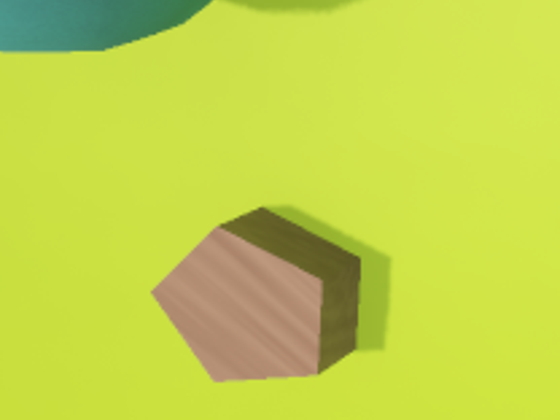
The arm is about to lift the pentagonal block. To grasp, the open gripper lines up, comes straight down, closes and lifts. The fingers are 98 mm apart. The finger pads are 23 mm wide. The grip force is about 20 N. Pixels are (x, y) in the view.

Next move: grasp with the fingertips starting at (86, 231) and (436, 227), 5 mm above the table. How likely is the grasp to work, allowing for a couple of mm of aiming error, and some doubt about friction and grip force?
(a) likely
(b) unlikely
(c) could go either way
c
